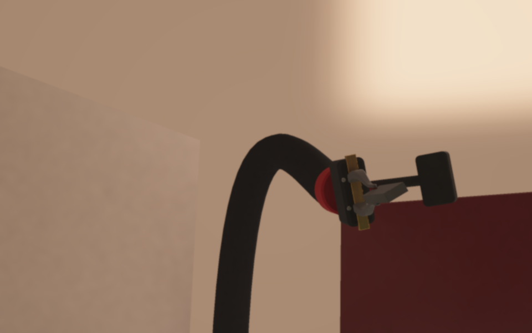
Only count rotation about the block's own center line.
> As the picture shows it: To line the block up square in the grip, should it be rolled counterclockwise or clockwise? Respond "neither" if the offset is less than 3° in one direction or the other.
Clockwise
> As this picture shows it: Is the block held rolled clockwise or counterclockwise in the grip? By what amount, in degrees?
19° counterclockwise
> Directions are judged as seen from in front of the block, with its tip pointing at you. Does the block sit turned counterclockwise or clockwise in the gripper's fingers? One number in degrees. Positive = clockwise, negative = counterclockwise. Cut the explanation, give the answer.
-19
